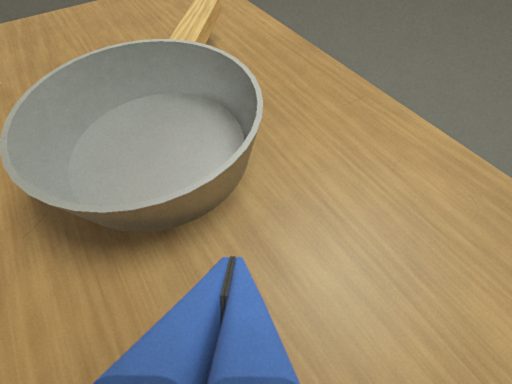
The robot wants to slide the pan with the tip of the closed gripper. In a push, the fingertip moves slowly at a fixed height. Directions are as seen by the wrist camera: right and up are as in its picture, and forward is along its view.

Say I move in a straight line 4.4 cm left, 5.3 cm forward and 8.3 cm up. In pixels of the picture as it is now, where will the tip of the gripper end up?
[172, 120]

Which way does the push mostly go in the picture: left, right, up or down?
up

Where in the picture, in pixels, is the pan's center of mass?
[158, 130]

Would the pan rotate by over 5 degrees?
Yes

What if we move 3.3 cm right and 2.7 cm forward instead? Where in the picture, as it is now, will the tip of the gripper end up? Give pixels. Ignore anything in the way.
[298, 259]

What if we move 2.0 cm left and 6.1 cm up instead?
[188, 136]

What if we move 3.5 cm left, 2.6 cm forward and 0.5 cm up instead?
[172, 250]

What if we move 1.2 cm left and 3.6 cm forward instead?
[218, 254]
